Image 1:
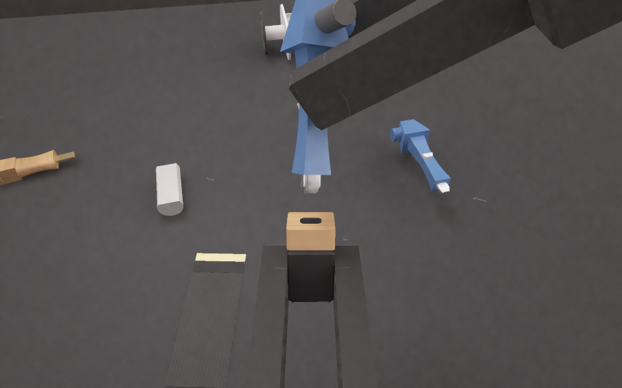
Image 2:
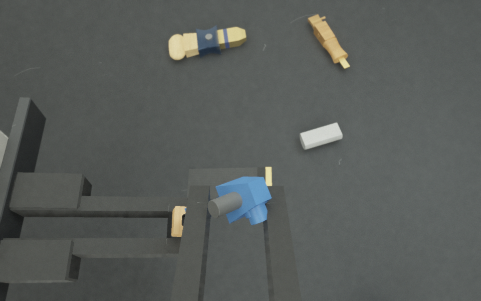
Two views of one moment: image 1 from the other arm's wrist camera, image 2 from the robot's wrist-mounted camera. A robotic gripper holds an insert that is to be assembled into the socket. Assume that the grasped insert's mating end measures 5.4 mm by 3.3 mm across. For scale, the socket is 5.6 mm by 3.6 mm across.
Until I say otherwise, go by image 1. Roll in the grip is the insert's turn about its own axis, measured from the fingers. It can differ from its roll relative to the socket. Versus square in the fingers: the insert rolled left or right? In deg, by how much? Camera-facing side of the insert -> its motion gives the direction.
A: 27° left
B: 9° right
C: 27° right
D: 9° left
C
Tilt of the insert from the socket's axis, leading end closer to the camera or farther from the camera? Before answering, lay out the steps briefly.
If it were straight, the insert would be seen about 67° from end-on
It's seen about 83° from end-on
Its back end leans 83 - 67 = 16° farther from the camera, so its leading end points closer to the camera
Answer: Closer
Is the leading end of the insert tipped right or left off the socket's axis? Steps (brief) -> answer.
Leading end at (310, 192)
30 mm back along its center line: (313, 77)
If it were straight, that would be at (310, 78)
The difference has a component of 3.8 px right
At about 4.01 px/mm, that's 3.8 / 4.01 = 0.9 mm
Its back end leans asin(0.9 / 30) = 2° that way, so its leading end points left
Answer: Left
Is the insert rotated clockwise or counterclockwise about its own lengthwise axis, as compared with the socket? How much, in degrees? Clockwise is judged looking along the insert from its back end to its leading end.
Counterclockwise, 26°
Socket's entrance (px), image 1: (310, 220)
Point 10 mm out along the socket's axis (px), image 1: (310, 186)
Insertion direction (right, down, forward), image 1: [0.00, 0.92, 0.40]
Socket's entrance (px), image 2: (185, 220)
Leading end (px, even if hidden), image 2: (189, 216)
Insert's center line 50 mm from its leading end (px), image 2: (259, 191)
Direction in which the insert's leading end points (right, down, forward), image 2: [-0.58, 0.31, 0.76]
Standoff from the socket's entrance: 8.2 mm
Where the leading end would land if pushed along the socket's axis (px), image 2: (185, 220)
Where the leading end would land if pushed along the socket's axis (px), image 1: (310, 220)
